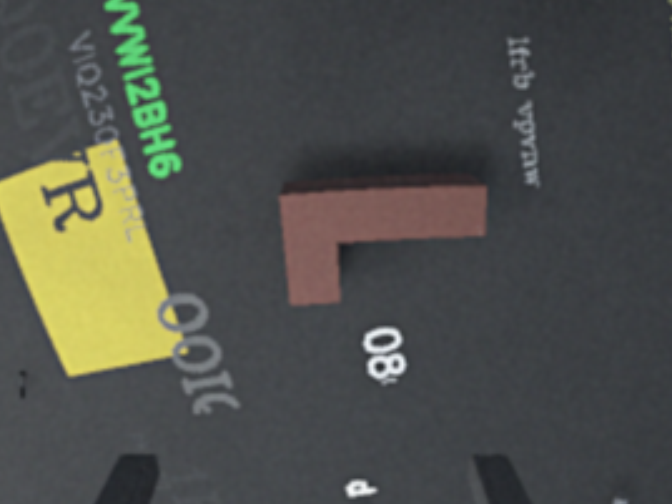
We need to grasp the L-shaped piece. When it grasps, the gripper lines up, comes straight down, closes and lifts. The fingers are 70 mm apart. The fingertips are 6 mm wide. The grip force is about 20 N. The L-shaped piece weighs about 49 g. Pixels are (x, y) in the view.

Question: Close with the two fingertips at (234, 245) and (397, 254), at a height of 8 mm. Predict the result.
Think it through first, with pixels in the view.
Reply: Way in: clear.
The fingers overlap it by 17 mm from their tips.
Width at the pads: 20 mm
Once gripped, the pads press on it about 5° from head-on.
Weight: about 49 g
Center of mass: (364, 220), 25 mm horizontally from the middle of where it's gripped
The pads can hold that.
Answer: It's held firmly, and lifts cleanly.
